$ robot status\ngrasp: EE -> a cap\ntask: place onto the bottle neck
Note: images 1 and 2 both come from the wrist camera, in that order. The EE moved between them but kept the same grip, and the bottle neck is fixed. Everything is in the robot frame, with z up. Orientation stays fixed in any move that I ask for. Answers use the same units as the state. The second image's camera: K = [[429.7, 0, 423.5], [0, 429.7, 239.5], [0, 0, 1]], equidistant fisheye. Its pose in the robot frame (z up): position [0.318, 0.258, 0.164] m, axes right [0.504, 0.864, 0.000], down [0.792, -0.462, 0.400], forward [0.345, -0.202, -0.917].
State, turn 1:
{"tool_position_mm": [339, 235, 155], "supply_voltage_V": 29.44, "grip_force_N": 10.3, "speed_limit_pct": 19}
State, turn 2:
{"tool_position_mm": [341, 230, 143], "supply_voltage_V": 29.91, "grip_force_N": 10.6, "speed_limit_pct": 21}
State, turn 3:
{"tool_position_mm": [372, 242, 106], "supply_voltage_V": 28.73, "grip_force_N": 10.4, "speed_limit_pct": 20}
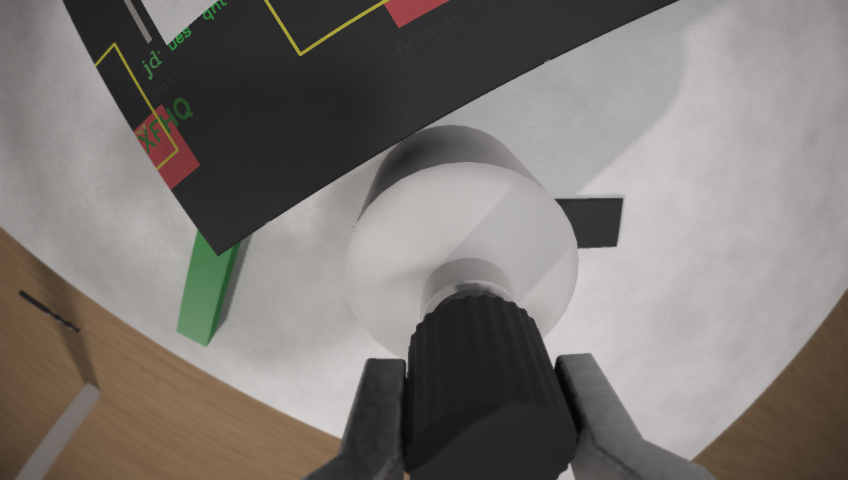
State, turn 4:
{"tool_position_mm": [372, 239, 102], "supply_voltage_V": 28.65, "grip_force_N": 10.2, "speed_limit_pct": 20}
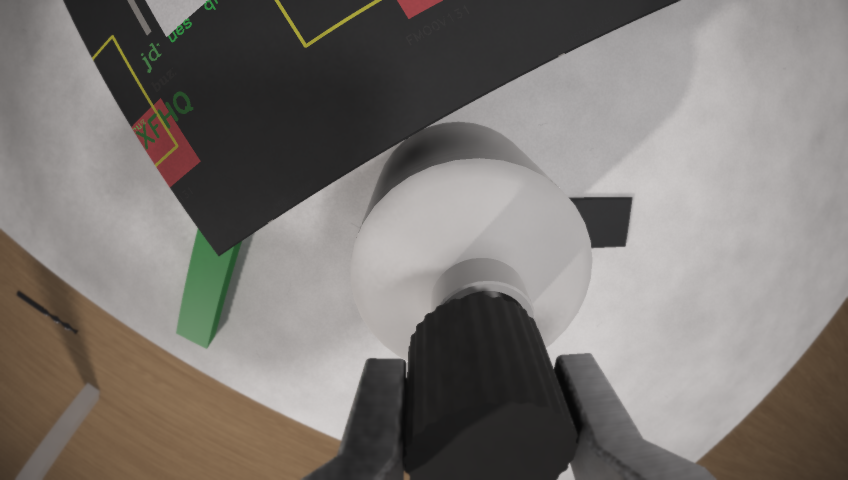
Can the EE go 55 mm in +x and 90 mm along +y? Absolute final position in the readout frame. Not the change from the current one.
[427, 329, 102]

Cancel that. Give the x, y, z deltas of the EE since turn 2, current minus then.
[31, 9, -41]

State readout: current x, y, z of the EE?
[372, 239, 102]

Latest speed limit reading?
20%
